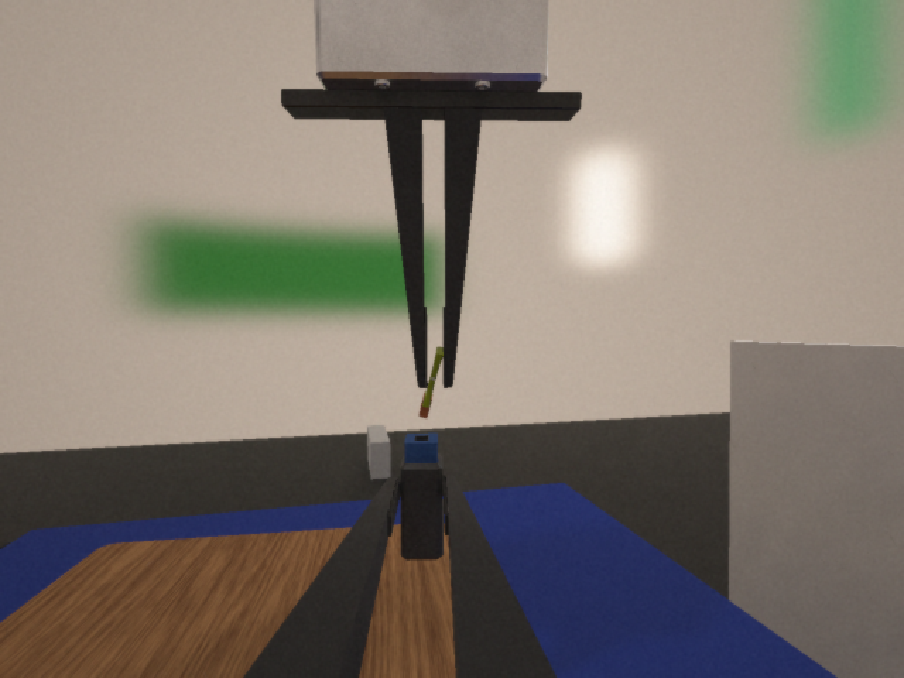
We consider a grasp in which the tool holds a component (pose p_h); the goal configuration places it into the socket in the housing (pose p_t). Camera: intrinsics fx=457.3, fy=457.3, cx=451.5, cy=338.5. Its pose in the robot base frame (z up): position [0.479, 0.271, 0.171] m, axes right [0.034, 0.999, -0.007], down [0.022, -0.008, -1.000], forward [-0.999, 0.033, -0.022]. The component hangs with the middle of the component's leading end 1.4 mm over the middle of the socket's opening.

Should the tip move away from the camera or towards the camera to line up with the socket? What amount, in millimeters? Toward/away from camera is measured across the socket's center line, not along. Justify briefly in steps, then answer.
Tip at (423, 414), socket at (421, 437)
Gap along the axis ≈ 1.4 mm
Pushed straight in, it lands at (423, 417)
Its miss has a component of 19.9 px away from the camera
Scale that way ≈ 0.57 px/mm
Offset = 19.9 / 0.57 = 34.9 mm
=> towards, 34.9 mm

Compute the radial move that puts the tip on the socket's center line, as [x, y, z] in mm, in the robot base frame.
[34.6, 0.6, 0.0]

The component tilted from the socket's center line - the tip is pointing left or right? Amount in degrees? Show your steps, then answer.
Tip at (423, 414)
20 mm back along its center line: (434, 370)
If it were straight, that would be at (422, 365)
The difference has a component of 12.0 px right
At about 2.48 px/mm, that's 12.0 / 2.48 = 4.8 mm
Its upper end leans asin(4.8 / 20) = 14° that way, so its tip points left
=> left, 14°

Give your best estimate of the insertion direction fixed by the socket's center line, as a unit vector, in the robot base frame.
[0.00, 0.00, -1.00]

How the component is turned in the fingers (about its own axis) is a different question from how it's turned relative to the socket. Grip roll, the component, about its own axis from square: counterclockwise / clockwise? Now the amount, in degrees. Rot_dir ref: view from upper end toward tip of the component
Hard to tell from this view: probably between 14° clockwise and 31° counterclockwise. A closer look or another angle would help.

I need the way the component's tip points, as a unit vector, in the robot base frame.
[-0.28, -0.25, -0.93]

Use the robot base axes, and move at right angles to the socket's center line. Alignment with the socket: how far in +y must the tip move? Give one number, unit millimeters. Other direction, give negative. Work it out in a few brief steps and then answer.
Move right ≈ -0.6 mm, along [-0.03, 1.00, 0.00]
Move away from the camera ≈ -34.6 mm, along [-1.00, -0.03, 0.00]
y: -0.6 × 1.0 + -34.6 × -0.03 = 0.4 mm
=> +0.4

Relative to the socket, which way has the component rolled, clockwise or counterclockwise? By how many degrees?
Can't tell exactly from this view: somewhere between 38° clockwise and 7° counterclockwise. I'd look again from closer, or from another side.

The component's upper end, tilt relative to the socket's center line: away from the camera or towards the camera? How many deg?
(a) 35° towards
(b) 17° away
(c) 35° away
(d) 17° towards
d

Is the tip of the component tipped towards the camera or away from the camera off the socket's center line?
away

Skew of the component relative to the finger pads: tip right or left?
left

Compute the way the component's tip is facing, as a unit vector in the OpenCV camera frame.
[-0.25, 0.92, 0.29]

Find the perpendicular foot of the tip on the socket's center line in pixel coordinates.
(421, 433)
